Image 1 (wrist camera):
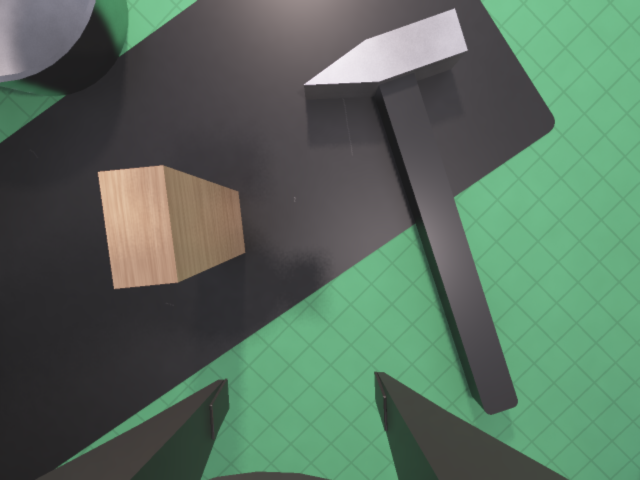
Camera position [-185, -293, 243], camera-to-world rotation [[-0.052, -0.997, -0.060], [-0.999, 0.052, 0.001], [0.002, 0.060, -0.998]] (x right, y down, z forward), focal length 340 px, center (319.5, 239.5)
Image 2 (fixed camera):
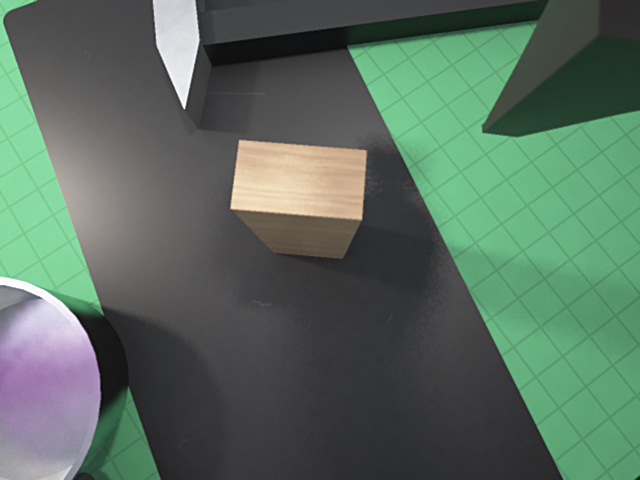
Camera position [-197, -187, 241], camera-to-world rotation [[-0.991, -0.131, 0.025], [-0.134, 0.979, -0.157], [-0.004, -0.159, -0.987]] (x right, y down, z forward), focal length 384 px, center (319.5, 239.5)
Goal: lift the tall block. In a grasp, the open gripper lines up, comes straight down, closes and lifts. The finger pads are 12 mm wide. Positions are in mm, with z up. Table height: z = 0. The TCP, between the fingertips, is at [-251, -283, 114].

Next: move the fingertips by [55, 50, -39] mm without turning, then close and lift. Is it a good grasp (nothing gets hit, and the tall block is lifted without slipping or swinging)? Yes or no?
Yes

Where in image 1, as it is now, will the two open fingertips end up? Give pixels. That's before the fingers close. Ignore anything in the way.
[142, 249] and [256, 244]

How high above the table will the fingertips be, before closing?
75 mm

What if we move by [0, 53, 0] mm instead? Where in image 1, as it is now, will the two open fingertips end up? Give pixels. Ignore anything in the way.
[93, 400] and [239, 393]

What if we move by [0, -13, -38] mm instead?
[275, 353] and [388, 347]

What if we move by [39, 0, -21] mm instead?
[235, 283] and [363, 277]

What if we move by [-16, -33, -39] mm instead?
[316, 380] and [428, 375]
